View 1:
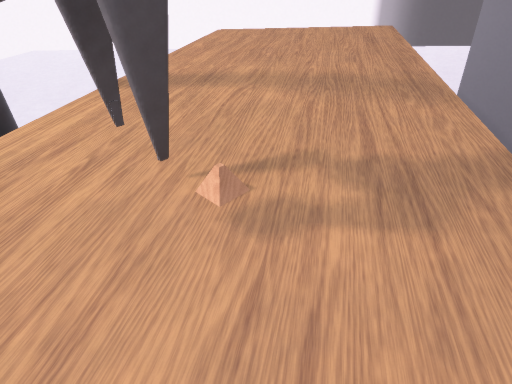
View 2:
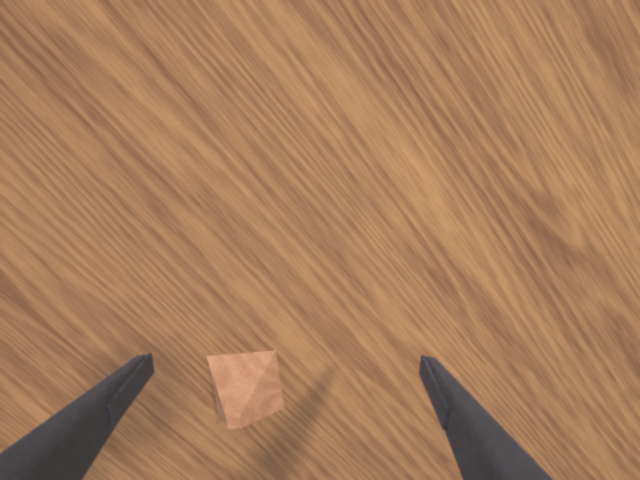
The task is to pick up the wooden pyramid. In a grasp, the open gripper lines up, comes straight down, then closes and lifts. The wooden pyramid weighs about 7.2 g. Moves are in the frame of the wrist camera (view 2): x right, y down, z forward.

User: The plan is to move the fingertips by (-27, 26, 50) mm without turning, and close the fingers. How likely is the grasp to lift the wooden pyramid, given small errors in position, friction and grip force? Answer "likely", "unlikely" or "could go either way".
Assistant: unlikely

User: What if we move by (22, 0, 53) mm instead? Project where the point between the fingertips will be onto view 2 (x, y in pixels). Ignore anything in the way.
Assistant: (346, 321)

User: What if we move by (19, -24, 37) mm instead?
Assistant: (342, 273)
